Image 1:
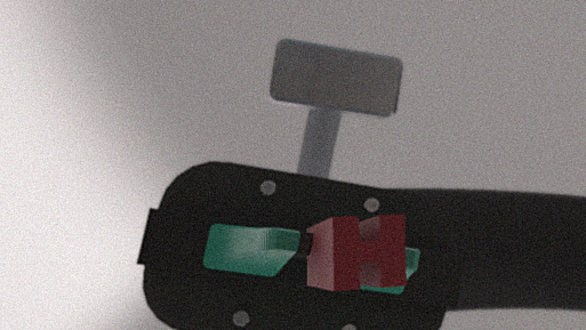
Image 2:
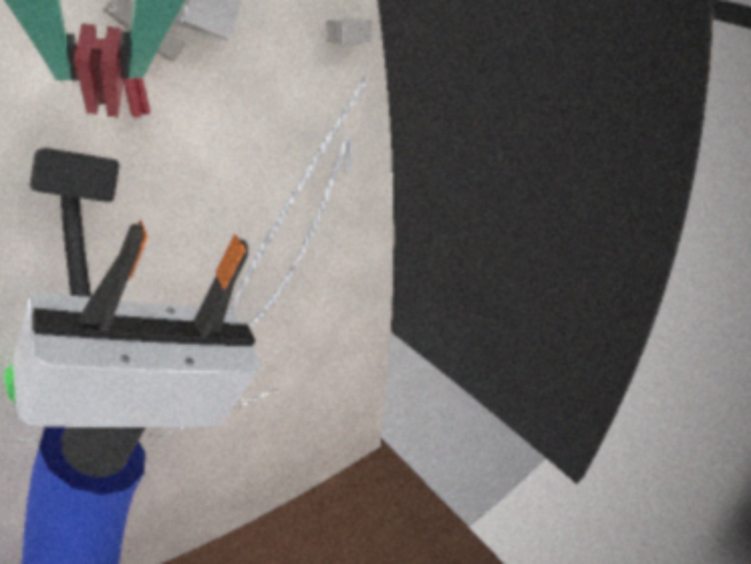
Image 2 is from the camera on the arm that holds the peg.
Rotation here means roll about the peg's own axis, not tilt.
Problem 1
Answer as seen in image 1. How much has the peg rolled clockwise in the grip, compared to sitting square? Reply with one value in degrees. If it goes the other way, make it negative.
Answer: -12
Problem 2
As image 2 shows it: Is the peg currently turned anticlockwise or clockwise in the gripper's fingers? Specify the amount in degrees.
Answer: Clockwise, 12°
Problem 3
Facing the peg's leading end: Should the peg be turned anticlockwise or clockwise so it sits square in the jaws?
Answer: Clockwise
